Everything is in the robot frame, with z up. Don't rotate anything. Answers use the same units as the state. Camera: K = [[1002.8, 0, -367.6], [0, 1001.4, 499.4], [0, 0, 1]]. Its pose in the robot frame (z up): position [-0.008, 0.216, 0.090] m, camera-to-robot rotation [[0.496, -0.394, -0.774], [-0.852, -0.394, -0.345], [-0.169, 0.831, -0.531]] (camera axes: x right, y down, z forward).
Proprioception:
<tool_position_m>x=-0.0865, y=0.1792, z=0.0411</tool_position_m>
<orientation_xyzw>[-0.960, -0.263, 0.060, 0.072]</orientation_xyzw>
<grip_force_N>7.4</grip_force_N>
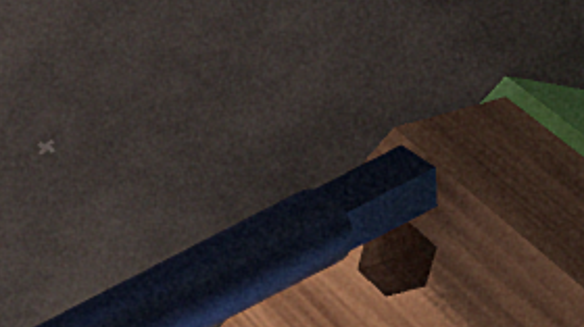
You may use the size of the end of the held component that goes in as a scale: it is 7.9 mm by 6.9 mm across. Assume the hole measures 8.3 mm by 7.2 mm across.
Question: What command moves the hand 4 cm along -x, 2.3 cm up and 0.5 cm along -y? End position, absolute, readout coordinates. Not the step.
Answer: x=-0.1265, y=0.1742, z=0.0641
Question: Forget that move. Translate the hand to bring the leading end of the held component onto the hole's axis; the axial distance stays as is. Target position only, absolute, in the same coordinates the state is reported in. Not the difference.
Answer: x=-0.0929, y=0.1740, z=0.0441
